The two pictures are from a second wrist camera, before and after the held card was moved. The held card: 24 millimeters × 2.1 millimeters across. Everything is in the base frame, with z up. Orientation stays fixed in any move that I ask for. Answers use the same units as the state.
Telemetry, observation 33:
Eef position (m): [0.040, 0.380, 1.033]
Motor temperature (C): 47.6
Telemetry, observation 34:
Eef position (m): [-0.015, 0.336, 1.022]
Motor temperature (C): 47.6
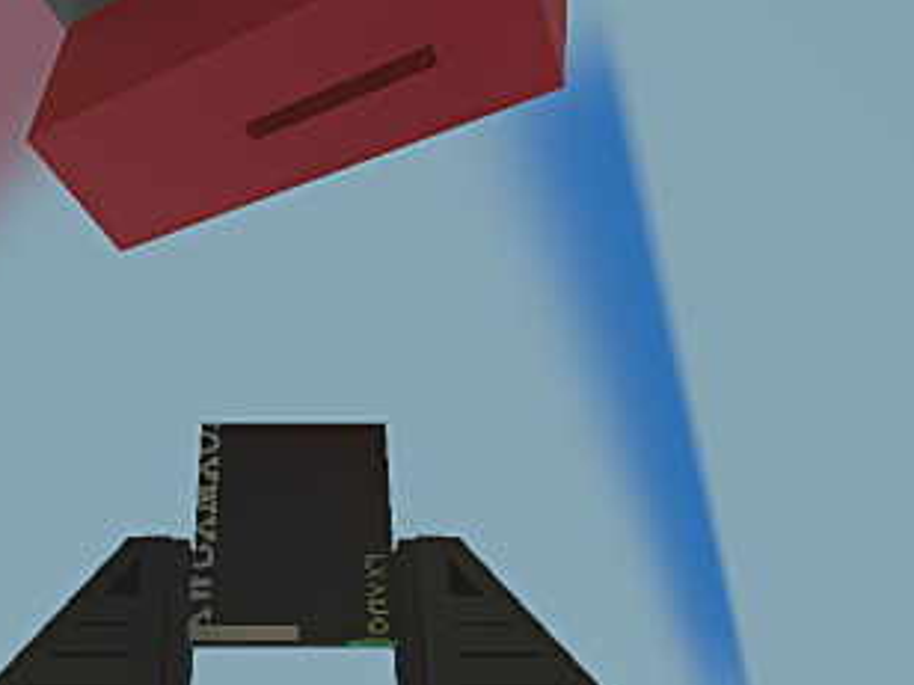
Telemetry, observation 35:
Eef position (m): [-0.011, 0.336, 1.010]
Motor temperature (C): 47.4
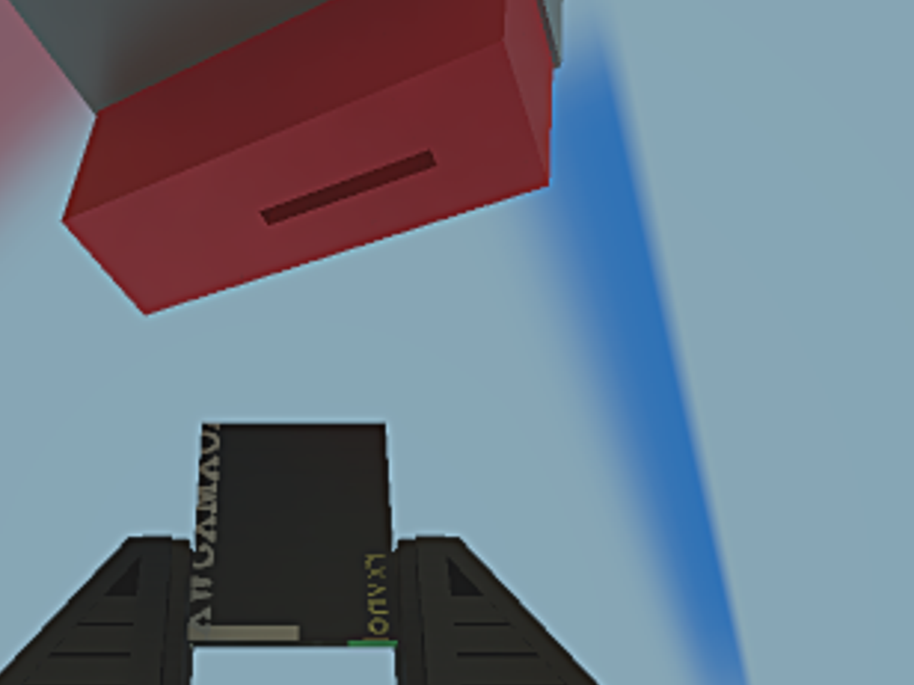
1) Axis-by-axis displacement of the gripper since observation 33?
[-0.051, -0.044, -0.023]

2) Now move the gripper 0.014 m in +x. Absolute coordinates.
[0.003, 0.336, 1.010]
